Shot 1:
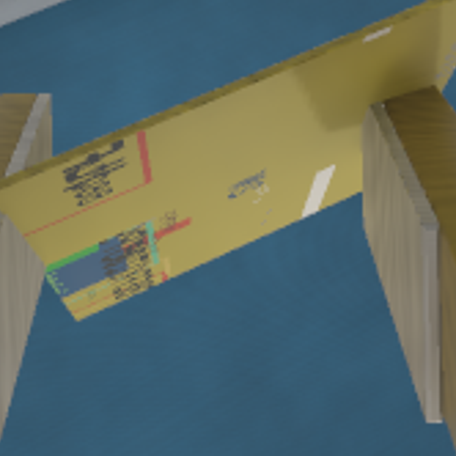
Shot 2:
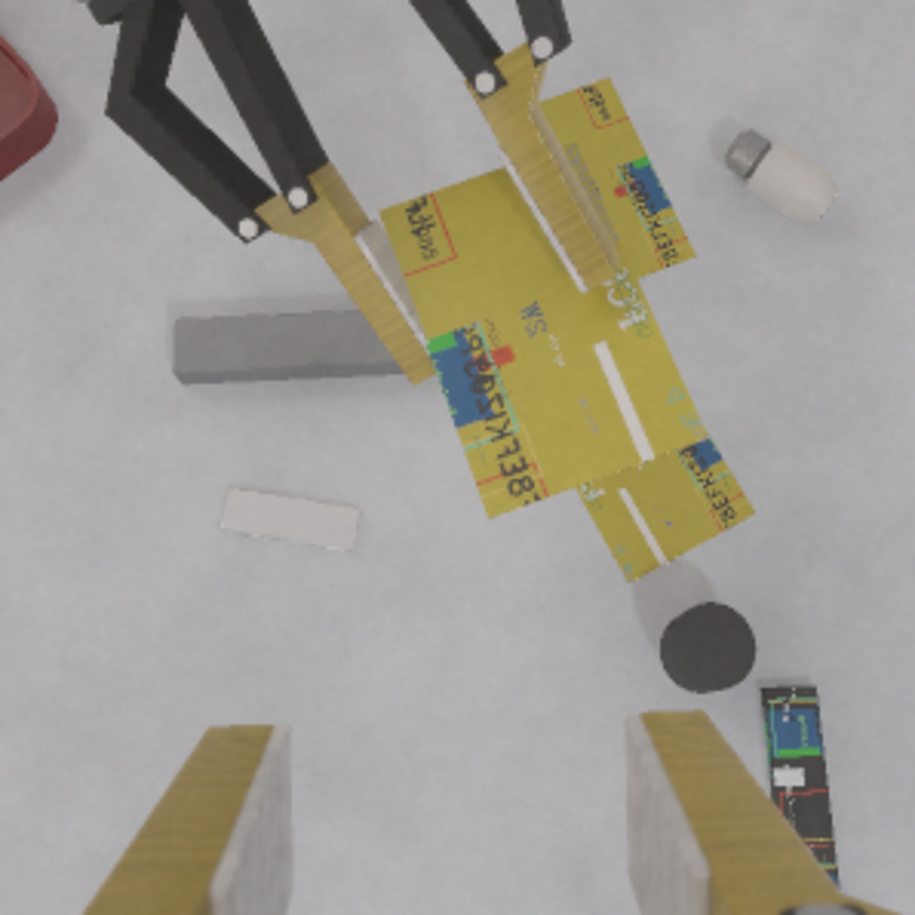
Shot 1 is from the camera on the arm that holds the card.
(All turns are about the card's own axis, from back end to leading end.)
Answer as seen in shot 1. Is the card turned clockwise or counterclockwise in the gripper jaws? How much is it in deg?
counterclockwise, 21°
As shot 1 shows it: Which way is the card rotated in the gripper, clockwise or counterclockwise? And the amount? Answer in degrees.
counterclockwise, 21°
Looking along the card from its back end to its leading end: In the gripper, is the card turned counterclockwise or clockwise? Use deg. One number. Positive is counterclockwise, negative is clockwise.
21
